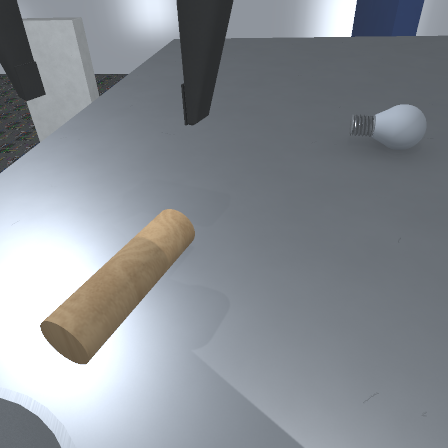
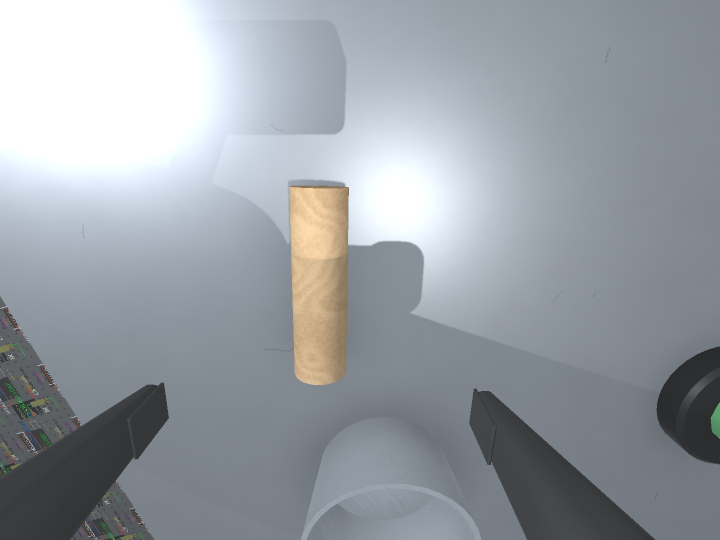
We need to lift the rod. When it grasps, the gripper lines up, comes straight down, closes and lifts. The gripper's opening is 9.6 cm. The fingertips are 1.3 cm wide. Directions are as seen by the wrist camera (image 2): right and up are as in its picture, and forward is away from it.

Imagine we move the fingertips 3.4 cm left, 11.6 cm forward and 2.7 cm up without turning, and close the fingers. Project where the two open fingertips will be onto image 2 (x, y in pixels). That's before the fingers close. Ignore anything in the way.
[211, 291] and [361, 295]

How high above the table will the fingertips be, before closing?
1.5 cm

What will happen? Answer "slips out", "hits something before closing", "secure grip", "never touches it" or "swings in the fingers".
secure grip

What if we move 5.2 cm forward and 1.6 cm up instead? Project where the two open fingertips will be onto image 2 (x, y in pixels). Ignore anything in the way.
[227, 323] and [435, 328]

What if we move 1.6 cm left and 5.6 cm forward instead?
[197, 356] and [400, 360]
